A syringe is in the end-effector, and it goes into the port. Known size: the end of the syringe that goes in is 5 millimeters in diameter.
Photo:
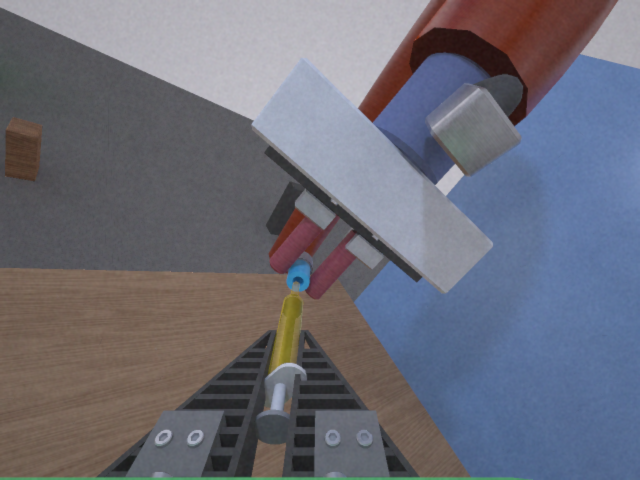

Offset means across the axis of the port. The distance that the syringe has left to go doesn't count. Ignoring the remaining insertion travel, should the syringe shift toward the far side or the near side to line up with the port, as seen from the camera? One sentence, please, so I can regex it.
It should shift toward the far side.
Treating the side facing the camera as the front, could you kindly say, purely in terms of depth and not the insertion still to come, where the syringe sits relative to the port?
In front of it
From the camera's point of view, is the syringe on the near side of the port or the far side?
The near side.
